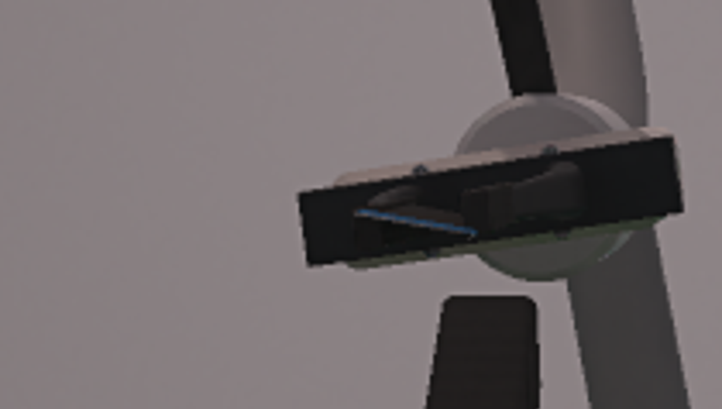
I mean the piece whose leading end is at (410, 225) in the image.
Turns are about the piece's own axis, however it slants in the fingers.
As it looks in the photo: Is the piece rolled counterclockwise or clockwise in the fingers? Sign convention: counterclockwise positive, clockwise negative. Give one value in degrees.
-19

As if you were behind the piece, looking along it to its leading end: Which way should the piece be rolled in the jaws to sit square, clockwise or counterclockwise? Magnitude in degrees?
Clockwise, 19°

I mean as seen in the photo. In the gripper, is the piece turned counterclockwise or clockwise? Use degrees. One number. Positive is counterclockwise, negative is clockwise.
-19

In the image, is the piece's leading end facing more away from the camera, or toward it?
Toward

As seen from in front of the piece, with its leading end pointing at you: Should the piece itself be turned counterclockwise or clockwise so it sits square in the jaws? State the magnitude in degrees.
Counterclockwise, 19°
